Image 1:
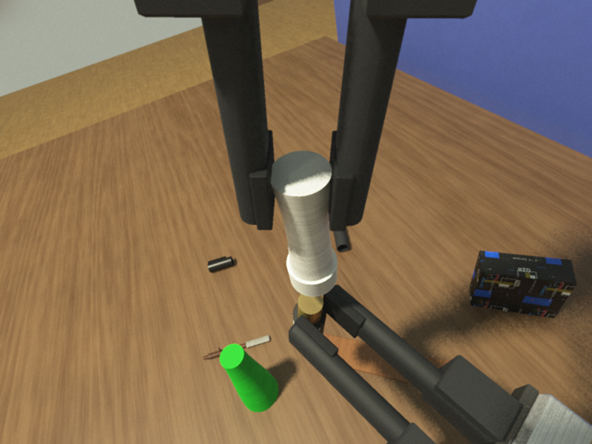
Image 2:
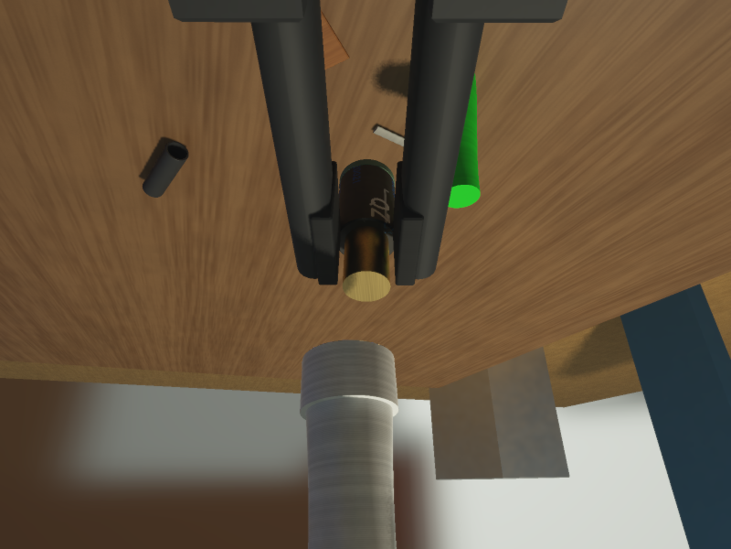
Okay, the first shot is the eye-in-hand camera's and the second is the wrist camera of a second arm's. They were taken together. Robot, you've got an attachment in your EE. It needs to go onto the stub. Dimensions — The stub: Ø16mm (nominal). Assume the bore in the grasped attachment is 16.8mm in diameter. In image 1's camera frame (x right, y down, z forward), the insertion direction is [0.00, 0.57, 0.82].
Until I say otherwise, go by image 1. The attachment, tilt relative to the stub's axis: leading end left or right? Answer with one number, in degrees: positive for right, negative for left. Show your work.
Leading end at (313, 274)
50 mm back along its center line: (306, 223)
If it were straight, that would be at (317, 225)
The difference has a component of 11.1 px left
At about 2.2 px/mm, that's 11.1 / 2.2 = 5.0 mm
Its tail end leans asin(5.0 / 50) = 6° that way, so its leading end points right
Answer: 6
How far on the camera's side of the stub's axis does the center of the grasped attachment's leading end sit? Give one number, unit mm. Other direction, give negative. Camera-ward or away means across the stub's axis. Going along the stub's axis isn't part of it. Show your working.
Image 1: leading end at (313, 274), stub at (310, 301)
Image 2: leading end at (348, 360), stub at (366, 287)
Let g be the gap along the axis, d the offset away from image 1's camera, and s the offset to the right in image 1
s ≈ 0.5 mm
In image 1 it looks 15.3 mm out along the axis: 0.37 g + 0.93 d = 15.3
In image 2 it looks 21.9 mm out along the axis: 0.77 g + 0.4 d - 0.49 s = 21.9
Solving: g = 25.5 mm, d = 6.3 mm
Answer: -6.3
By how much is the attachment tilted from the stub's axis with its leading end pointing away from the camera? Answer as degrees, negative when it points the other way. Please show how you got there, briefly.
If it were straight, the attachment would be seen about 26° from end-on
It's seen about 28° from end-on
Its tail end leans 28 - 26 = 2° away from the camera, so its leading end points towards the camera
Answer: -2
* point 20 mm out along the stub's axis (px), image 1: (311, 288)
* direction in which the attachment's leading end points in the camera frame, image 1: [0.10, 0.59, 0.80]
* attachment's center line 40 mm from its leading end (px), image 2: (351, 513)
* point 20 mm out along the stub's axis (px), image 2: (366, 338)
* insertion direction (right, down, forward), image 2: [0.01, -0.75, 0.66]
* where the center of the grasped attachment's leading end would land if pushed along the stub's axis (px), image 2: (350, 293)
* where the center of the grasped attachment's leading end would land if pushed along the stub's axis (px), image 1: (312, 292)
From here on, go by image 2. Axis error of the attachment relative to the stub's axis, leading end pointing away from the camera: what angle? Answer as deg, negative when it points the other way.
-5
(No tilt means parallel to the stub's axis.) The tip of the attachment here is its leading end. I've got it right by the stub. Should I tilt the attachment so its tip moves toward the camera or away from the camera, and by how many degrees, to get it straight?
Tip away from the camera, 5°
